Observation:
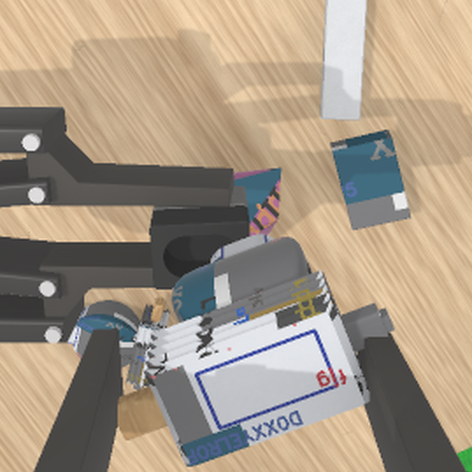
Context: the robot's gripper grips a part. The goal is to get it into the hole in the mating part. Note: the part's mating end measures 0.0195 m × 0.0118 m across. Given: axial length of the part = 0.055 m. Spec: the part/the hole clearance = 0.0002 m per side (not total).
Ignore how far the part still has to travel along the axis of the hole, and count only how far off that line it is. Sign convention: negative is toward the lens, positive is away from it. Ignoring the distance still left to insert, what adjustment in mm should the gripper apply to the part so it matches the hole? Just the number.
-1

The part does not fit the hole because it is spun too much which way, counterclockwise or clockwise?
counterclockwise

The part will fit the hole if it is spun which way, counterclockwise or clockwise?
clockwise

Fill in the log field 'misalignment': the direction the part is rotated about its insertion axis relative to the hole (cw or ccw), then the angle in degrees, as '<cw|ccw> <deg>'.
ccw 19

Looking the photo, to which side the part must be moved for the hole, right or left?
Left

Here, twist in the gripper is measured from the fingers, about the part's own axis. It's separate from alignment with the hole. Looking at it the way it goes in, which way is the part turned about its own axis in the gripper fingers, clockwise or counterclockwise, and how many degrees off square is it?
19° counterclockwise

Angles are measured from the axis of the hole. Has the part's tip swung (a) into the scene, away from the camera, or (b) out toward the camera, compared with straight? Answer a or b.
a

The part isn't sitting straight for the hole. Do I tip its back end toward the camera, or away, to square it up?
Away
